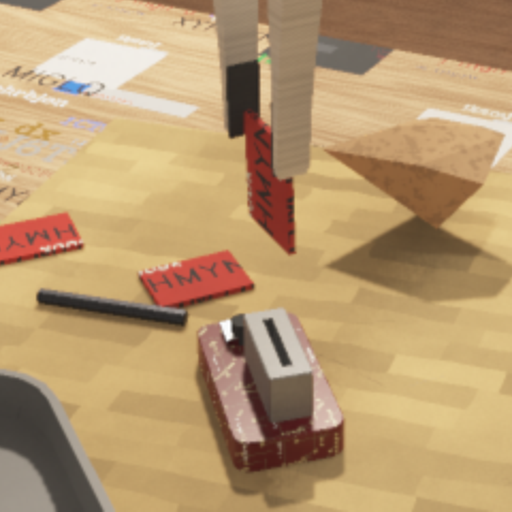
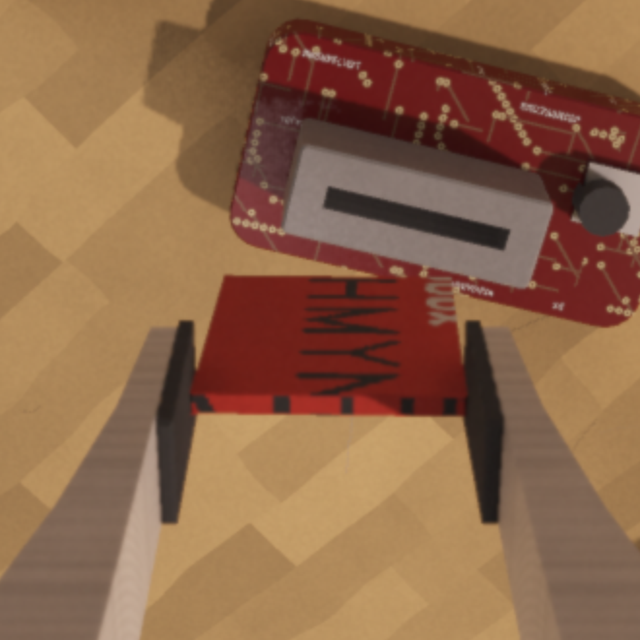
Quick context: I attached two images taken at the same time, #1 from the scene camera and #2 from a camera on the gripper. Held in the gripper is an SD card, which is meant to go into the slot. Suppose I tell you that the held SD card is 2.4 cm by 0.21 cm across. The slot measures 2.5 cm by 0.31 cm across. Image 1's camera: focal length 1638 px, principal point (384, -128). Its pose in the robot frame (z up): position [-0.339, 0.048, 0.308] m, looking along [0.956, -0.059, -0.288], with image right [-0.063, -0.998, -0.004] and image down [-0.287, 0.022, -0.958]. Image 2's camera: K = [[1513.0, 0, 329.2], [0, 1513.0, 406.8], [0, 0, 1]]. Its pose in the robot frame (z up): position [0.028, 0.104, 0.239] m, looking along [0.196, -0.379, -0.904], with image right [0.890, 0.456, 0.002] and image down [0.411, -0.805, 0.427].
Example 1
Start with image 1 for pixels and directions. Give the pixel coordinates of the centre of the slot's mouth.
(277, 341)
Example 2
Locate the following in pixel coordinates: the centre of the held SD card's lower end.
(271, 234)
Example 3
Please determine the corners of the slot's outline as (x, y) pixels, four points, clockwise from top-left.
(262, 319), (272, 317), (293, 365), (282, 367)
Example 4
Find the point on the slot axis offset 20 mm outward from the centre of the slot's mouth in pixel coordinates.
(275, 279)
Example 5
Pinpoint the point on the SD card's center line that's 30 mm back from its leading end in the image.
(267, 134)
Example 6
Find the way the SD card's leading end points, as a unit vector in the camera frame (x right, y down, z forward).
[0.01, 0.94, 0.33]
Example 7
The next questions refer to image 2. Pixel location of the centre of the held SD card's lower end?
(337, 284)
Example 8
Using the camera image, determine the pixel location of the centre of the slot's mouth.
(417, 218)
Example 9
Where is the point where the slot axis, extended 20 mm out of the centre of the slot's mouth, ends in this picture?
(425, 271)
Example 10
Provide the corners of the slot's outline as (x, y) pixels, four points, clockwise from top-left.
(327, 185), (511, 229), (504, 251), (322, 208)
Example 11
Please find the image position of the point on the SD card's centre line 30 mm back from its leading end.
(328, 396)
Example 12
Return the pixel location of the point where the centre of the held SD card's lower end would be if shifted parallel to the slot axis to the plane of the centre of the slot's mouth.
(335, 173)
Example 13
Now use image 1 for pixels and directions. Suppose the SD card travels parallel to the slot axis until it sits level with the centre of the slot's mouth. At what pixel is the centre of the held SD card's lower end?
(275, 367)
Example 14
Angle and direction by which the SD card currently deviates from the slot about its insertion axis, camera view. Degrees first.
14° counterclockwise
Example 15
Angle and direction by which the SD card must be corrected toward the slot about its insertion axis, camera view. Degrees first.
14° clockwise
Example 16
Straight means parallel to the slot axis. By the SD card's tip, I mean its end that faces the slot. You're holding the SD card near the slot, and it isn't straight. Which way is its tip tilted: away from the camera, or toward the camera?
away
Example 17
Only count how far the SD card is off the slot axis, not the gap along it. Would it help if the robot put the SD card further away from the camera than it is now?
Yes
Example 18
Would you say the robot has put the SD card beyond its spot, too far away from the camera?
No
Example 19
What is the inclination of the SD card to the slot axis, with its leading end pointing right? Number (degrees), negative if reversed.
1
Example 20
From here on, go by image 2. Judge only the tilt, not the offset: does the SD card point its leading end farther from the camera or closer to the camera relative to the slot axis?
farther
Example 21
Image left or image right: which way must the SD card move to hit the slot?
Image right
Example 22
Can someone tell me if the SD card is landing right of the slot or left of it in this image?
It's landing left of it.
